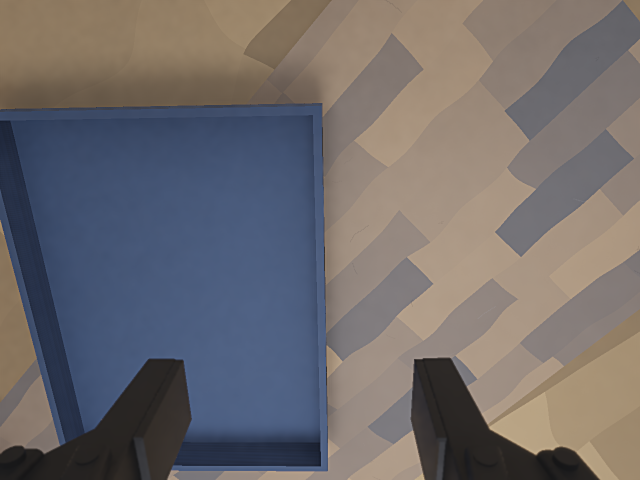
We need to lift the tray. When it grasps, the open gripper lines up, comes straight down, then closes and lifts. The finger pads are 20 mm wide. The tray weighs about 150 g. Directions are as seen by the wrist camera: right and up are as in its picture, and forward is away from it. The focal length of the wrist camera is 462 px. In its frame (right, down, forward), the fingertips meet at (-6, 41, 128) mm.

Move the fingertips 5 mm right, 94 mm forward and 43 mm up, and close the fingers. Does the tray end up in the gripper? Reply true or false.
false

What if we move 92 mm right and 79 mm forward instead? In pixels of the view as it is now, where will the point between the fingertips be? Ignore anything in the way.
(512, 332)

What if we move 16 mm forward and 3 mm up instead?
(301, 364)

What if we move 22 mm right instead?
(377, 389)

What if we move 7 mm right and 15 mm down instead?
(322, 443)
